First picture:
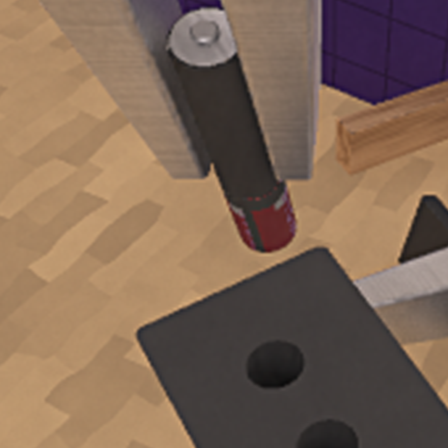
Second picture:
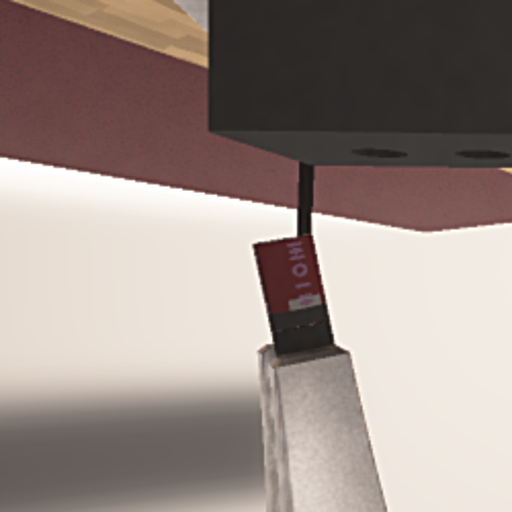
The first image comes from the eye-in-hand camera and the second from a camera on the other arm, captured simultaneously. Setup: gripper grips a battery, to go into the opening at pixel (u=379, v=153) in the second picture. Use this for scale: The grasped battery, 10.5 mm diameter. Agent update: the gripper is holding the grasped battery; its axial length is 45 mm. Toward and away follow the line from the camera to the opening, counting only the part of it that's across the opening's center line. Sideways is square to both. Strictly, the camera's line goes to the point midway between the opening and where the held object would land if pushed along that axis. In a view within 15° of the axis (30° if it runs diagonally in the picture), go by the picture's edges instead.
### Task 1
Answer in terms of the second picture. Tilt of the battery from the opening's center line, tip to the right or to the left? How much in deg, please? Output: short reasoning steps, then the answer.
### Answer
Tip at (282, 238)
20 mm back along its center line: (304, 342)
If it were straight, that would be at (282, 345)
The difference has a component of 22.0 px to the right
At about 5.81 px/mm, that's 22.0 / 5.81 = 3.8 mm
Its tail end leans asin(3.8 / 20) = 11° that way, so its tip points to the left
Answer: left, 11°

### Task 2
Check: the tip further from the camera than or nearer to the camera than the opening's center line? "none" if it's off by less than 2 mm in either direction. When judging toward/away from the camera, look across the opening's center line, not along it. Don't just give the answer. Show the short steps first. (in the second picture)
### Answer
The second picture: tip at (282, 238), opening at (379, 153)
The first picture: tip at (268, 229), opening at (274, 364)
Let g be the gap along the axis, d the offset away from the second picture's camera, and s the offset to the right in the second picture
s ≈ -17.3 mm
In the second picture it looks 16.6 mm out along the axis: 0.99 g + 0.14 d + 0.01 s = 16.6
In the first picture it looks 6.1 mm across the axis (right is positive): -0.99 d - 0.16 s = 6.1
Solving: g = 17.4 mm, d = -3.4 mm
Answer: nearer

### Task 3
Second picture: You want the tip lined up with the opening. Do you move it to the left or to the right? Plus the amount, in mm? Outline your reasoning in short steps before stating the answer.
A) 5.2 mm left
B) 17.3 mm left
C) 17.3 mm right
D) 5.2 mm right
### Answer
Tip at (282, 238), opening at (379, 153)
Gap along the axis ≈ 17.5 mm
Pushed straight in, it lands at (283, 144)
Its miss has a component of 96.3 px to the left
Scale that way ≈ 5.56 px/mm
Offset = 96.3 / 5.56 = 17.3 mm
Answer: C

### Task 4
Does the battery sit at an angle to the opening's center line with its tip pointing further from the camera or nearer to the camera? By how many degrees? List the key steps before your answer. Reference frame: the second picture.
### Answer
If it were straight, the battery would be seen about 89° from end-on
It's seen about 89° from end-on
Its tail end leans 89 - 89 = 0°
Answer: 0°
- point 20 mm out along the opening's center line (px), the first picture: (253, 296)
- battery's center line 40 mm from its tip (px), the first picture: (214, 60)
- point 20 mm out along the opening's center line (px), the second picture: (378, 252)
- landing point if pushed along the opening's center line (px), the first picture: (284, 291)
